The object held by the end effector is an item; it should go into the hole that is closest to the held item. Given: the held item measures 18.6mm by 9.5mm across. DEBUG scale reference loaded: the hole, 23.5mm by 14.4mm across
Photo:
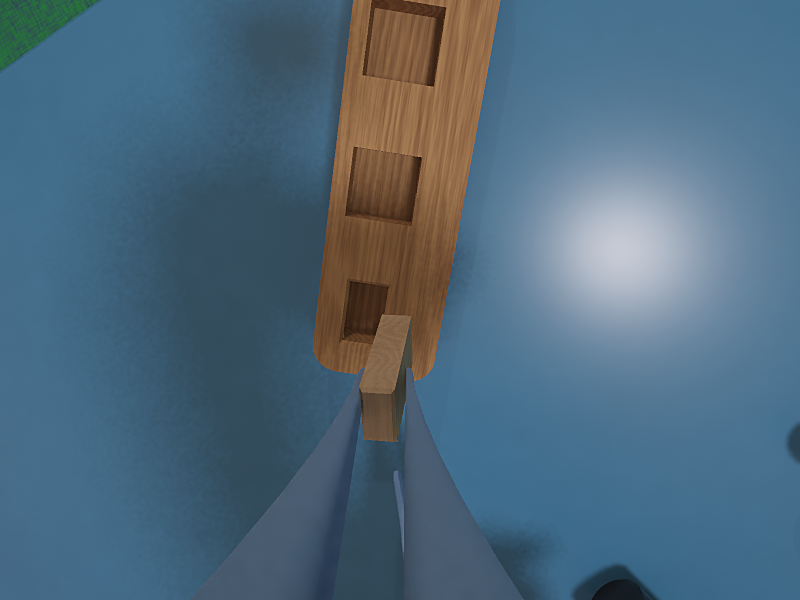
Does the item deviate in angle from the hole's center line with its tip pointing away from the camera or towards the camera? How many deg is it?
16 deg towards

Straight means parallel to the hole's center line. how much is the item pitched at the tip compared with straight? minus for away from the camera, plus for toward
+16°

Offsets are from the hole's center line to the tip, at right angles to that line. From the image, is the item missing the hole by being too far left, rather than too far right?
No

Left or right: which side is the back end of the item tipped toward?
Left

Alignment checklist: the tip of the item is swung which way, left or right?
right

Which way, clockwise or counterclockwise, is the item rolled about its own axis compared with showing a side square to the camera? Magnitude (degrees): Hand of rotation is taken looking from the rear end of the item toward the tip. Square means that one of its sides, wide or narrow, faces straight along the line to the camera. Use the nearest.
14 deg counterclockwise

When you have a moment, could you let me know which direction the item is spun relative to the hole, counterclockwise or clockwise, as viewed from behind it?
Counterclockwise
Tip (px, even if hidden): (398, 337)
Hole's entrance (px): (364, 314)
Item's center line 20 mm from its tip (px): (388, 375)
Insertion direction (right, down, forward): [0.01, -0.26, 0.97]
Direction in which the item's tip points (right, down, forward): [0.14, -0.49, 0.86]
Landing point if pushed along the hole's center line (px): (399, 316)
